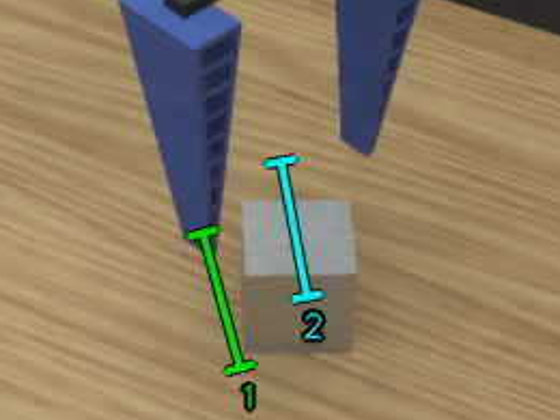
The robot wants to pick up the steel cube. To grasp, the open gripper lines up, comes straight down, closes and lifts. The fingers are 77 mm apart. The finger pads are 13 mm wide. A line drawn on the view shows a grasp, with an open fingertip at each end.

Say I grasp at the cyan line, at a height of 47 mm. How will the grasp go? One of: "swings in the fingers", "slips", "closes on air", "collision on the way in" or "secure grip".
closes on air
